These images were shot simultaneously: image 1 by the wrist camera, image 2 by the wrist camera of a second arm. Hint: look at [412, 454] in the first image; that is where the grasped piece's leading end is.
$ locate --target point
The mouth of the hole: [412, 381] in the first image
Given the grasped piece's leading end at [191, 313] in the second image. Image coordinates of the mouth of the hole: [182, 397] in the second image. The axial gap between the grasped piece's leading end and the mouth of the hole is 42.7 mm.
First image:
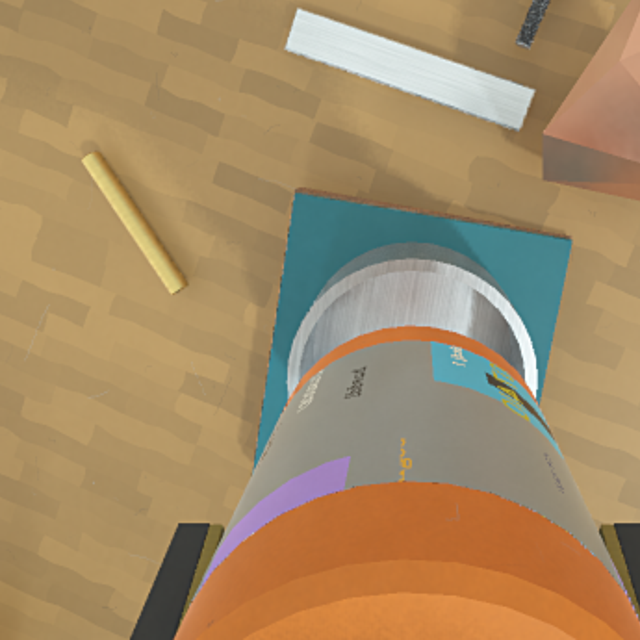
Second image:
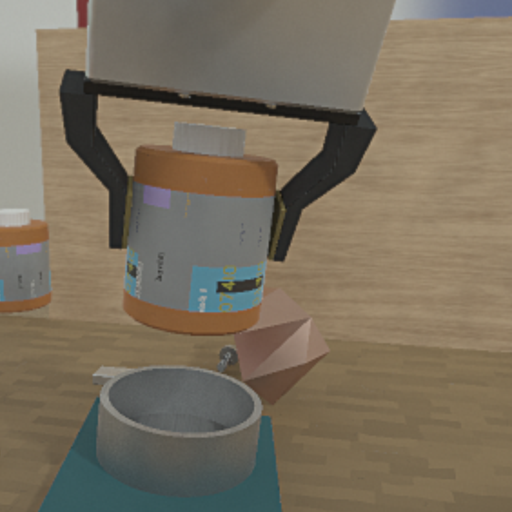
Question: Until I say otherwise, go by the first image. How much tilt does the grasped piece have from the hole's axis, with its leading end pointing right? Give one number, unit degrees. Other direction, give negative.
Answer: 0

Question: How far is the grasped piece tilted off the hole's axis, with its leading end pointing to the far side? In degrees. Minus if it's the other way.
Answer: 0
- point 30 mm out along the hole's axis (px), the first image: [412, 430]
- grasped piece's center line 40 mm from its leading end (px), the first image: [411, 585]
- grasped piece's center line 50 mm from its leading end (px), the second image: [201, 210]
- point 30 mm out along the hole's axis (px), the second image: [188, 339]
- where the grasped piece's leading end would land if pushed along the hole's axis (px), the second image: [182, 396]
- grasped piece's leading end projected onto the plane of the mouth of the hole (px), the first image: [412, 379]
